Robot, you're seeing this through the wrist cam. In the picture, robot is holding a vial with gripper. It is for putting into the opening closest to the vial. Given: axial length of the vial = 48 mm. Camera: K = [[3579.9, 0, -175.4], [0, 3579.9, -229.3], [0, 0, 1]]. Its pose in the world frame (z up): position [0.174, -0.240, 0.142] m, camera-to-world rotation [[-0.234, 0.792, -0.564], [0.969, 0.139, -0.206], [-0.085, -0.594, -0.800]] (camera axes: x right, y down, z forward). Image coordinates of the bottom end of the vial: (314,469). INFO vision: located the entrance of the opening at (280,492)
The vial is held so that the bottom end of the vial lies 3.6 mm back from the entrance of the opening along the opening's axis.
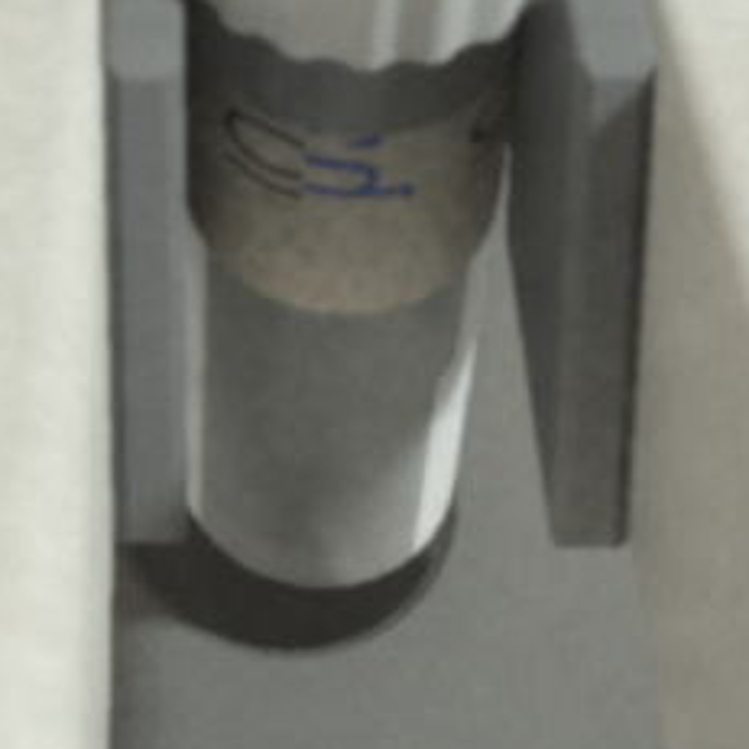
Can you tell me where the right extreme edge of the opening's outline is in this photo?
(443,505)
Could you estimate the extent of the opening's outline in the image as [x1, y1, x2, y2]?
[120, 349, 442, 644]
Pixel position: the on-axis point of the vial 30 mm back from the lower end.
(348,69)
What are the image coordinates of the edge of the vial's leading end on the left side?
(191,459)
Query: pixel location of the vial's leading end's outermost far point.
(319,359)
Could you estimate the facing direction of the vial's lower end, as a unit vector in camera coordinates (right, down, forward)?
[0.07, 0.59, 0.80]
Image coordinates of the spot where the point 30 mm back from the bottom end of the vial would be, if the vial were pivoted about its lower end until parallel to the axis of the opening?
(337,69)
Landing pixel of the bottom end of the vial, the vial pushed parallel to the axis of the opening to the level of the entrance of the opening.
(312,508)
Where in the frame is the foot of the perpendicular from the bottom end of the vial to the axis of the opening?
(282,453)
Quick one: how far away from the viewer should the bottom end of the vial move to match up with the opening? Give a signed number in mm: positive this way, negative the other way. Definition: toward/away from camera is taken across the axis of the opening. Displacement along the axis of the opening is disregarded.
1
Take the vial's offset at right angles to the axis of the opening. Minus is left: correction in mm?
-1 mm
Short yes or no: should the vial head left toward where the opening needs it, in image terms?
Yes
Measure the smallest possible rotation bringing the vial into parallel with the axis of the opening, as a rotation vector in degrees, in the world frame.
[1, 0, 0]
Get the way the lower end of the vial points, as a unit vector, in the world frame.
[0.00, -0.01, -1.00]
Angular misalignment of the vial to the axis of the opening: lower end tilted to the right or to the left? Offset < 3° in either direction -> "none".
none
